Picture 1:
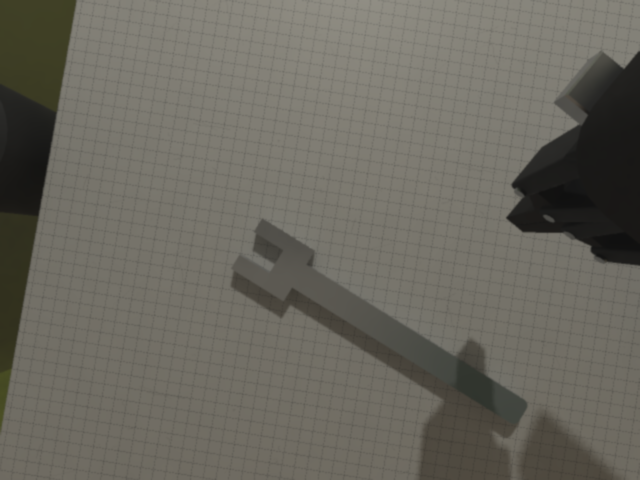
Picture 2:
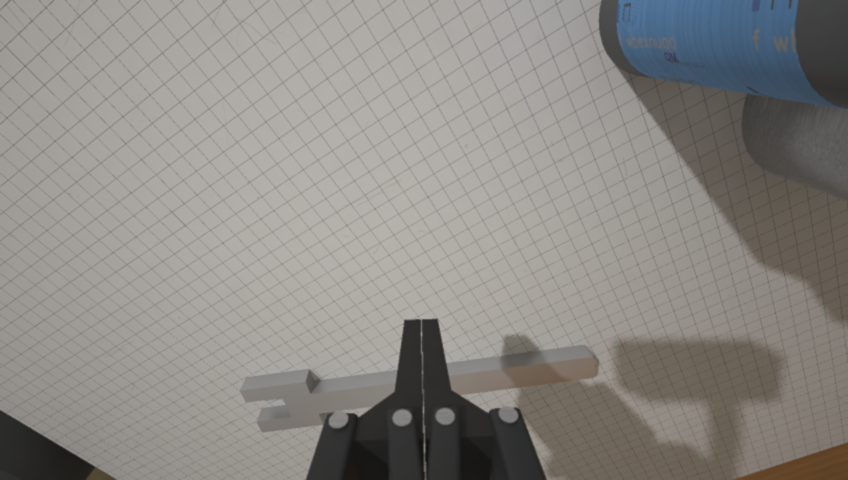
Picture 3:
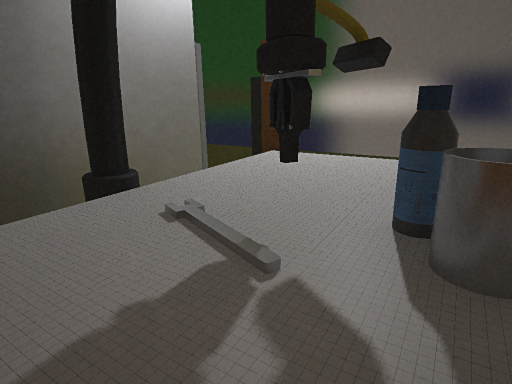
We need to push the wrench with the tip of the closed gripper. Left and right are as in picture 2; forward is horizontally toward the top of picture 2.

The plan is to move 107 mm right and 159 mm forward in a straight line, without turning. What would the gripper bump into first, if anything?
The bottle
